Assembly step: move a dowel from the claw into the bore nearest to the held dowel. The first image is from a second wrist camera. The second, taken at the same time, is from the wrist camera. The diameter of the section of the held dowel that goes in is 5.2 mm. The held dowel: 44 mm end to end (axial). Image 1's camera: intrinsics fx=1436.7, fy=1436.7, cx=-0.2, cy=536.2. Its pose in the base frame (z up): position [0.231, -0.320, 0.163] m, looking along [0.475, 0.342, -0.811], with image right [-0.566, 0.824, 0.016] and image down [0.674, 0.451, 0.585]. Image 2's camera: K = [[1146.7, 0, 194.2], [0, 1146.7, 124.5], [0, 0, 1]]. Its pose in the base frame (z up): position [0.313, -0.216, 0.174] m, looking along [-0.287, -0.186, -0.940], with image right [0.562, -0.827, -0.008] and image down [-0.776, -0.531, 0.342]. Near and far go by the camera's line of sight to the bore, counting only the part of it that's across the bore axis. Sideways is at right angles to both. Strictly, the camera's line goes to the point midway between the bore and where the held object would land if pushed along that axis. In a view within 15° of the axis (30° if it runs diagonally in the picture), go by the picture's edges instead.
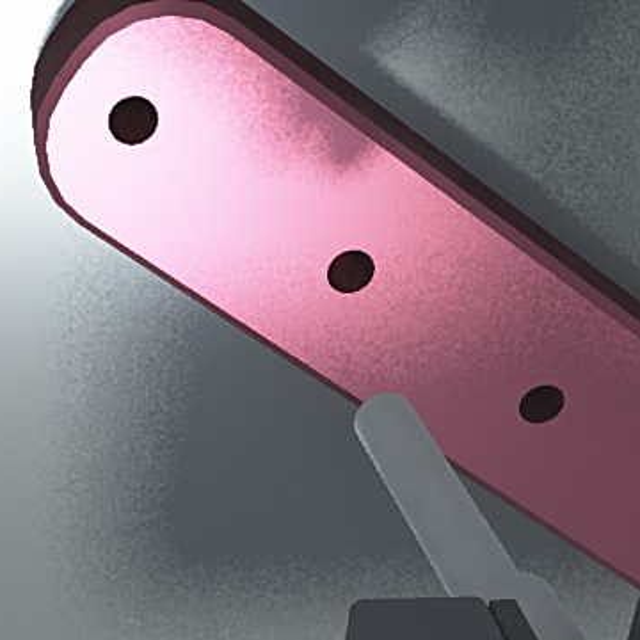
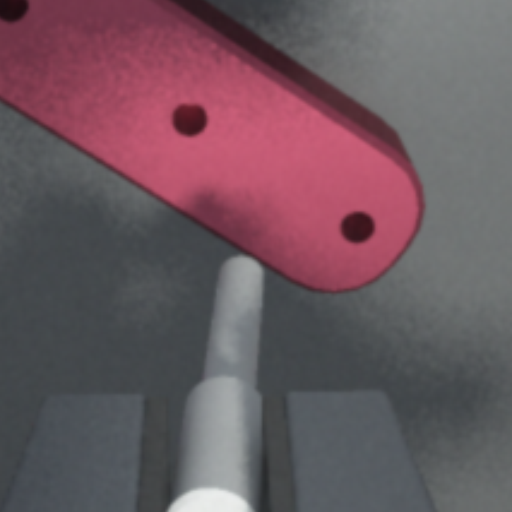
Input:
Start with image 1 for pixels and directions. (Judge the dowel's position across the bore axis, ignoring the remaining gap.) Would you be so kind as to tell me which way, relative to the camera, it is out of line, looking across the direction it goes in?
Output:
Toward the camera
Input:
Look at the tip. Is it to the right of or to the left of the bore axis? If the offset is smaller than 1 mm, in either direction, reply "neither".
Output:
Left
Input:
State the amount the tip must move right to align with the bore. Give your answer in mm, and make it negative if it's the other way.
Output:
3
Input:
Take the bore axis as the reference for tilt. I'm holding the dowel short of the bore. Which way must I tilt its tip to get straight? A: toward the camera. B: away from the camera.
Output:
B
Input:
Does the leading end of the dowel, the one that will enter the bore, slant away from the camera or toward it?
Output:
toward
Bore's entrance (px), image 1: x=350, y=271
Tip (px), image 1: x=383, y=418
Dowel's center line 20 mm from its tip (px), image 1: x=465, y=553
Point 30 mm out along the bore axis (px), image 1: x=418, y=408
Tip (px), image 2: x=241, y=276
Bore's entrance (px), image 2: x=189, y=119
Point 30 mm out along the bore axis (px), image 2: x=186, y=202
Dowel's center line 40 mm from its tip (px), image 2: x=215, y=499
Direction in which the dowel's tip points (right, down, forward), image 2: [0.09, -0.34, 0.94]
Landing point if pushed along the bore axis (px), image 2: x=233, y=151
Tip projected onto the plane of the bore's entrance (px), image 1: x=299, y=230
